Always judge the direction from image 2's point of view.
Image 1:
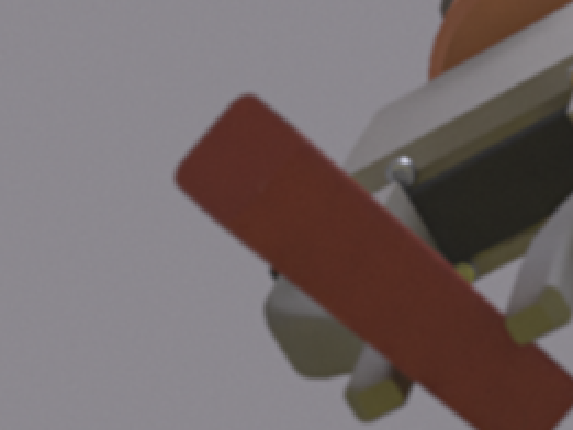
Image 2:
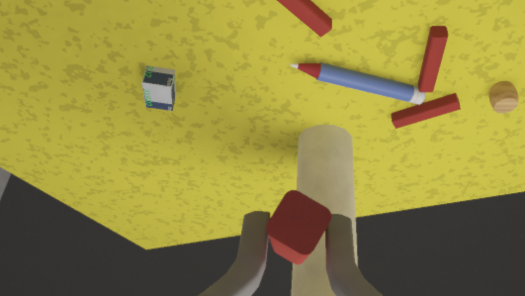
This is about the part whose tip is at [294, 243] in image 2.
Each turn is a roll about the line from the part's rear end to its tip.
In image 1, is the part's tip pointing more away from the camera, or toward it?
Toward
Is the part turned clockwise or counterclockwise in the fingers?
Clockwise
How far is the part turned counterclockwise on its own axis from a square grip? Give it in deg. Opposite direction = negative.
-28.2
